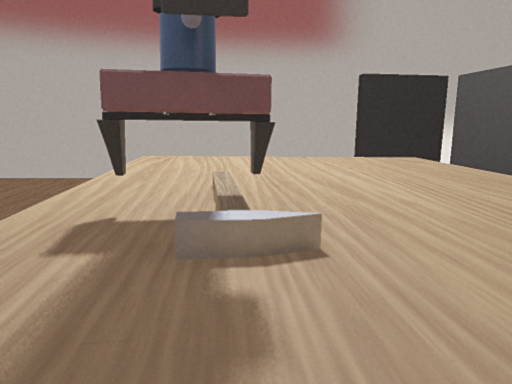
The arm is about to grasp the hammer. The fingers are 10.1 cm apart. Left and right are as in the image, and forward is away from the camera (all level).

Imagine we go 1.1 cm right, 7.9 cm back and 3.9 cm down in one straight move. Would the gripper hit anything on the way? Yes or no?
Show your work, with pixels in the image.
Path of the gripper's tip: [190, 173] to [187, 253]
Height above the table: 3.2 cm to -0.7 cm
After 7.4 cm, a finger hits the table at [108, 236].
Answer: Yes
